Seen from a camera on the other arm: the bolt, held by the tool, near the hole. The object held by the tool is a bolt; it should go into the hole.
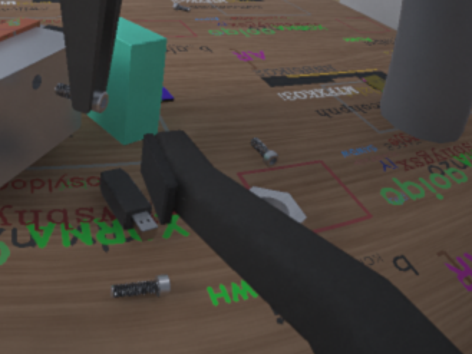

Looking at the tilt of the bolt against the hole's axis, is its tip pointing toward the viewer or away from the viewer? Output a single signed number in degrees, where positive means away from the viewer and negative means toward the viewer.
0
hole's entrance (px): (36, 82)
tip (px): (58, 88)
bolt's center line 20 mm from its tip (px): (97, 100)
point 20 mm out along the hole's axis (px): (73, 93)
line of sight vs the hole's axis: 56°
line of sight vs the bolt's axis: 59°
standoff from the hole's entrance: 13 mm
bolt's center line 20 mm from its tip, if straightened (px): (97, 100)
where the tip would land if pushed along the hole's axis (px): (36, 81)
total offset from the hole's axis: 1 mm
